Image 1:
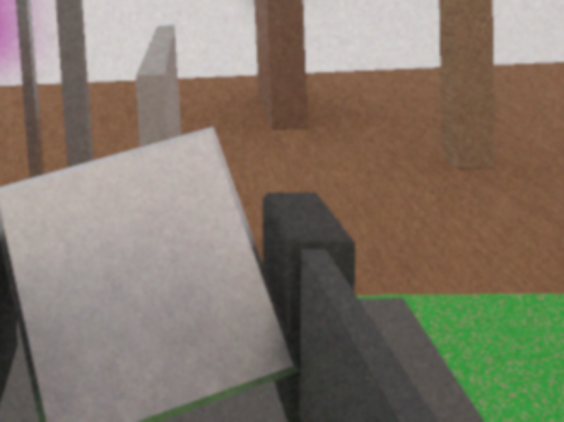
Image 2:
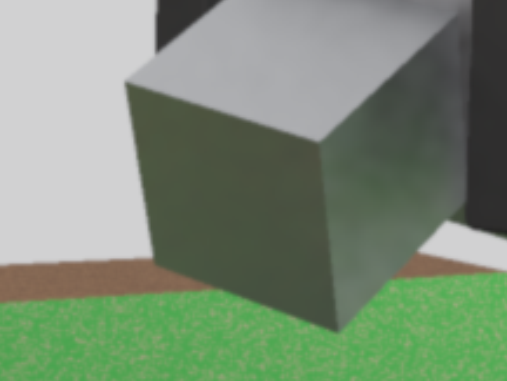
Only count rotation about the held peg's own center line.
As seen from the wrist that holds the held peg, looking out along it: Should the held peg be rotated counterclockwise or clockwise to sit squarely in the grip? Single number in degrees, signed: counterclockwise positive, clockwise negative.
-16

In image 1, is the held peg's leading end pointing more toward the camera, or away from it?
Away

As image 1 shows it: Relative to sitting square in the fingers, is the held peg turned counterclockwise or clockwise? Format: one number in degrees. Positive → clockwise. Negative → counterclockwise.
-16

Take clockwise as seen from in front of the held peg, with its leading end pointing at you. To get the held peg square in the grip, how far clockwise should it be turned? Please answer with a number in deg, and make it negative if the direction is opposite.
-16

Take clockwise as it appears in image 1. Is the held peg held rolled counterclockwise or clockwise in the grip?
Counterclockwise
